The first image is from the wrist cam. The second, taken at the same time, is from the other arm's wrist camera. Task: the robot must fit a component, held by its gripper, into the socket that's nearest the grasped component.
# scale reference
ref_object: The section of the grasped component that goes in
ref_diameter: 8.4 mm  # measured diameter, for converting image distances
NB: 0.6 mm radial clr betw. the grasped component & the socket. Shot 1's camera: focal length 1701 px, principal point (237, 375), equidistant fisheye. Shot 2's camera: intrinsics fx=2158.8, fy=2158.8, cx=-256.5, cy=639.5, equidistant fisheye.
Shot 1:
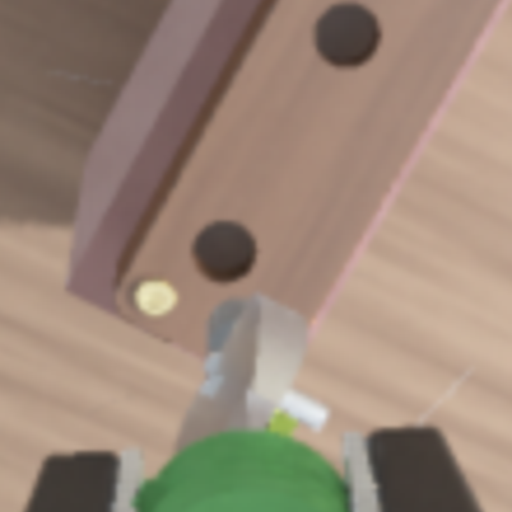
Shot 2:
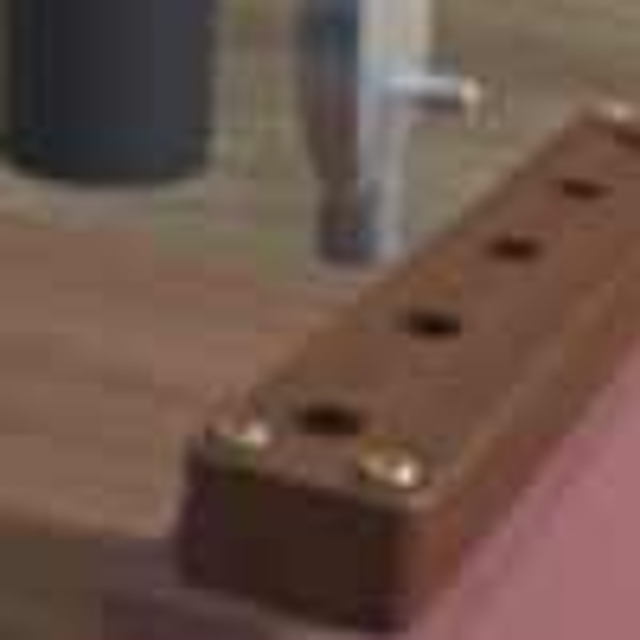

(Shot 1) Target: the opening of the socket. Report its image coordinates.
(224, 252)

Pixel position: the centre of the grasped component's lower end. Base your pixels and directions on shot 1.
(238, 326)

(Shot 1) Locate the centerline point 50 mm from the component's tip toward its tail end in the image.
(245, 476)

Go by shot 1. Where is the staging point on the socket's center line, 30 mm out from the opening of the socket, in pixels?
(232, 319)

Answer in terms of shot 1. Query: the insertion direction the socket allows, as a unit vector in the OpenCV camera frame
[-0.04, -0.36, 0.93]

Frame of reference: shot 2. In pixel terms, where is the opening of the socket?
(325, 420)

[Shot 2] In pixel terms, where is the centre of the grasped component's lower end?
(356, 256)

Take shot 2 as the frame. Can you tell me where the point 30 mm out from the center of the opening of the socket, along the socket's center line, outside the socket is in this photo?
(346, 159)

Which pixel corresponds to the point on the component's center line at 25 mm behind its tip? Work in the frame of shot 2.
(365, 23)

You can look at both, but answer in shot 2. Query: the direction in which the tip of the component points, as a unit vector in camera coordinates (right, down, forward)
[0.06, 0.88, 0.47]

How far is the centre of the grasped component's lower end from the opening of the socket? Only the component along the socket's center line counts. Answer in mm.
21 mm

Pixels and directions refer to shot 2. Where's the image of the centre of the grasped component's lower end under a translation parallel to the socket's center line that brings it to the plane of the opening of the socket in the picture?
(339, 436)

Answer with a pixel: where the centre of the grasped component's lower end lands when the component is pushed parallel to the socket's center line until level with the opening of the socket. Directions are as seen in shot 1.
(231, 279)

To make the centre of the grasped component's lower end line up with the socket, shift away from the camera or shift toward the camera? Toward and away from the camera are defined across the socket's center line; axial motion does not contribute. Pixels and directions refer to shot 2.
away

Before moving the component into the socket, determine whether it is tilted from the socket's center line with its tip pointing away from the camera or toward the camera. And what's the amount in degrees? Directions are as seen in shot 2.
0°

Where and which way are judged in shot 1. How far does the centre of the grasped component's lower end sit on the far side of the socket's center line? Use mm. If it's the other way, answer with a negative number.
+4

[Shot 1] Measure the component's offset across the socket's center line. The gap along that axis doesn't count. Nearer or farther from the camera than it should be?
farther

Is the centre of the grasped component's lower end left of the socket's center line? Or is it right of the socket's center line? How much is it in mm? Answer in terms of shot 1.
right, 1 mm

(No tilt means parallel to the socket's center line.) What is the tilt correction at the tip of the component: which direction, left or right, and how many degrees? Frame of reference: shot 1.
Left, 2°
